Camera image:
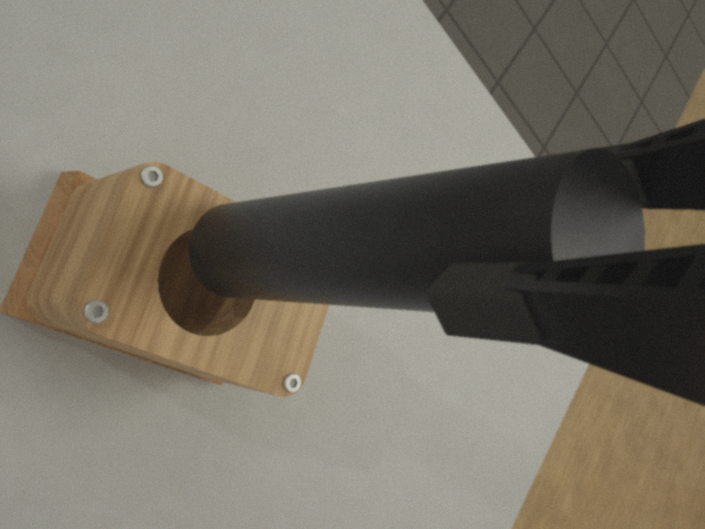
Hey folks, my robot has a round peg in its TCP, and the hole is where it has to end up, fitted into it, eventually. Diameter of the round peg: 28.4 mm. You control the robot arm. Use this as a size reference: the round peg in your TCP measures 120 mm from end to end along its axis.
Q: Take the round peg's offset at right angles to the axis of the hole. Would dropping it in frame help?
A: Yes
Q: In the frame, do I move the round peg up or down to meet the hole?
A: down
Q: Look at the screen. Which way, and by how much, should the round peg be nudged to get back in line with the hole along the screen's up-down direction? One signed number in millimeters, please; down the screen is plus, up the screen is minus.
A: +8.9 mm
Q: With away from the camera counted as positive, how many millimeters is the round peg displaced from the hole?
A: 5.5 mm
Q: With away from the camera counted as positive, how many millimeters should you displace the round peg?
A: -5.5 mm
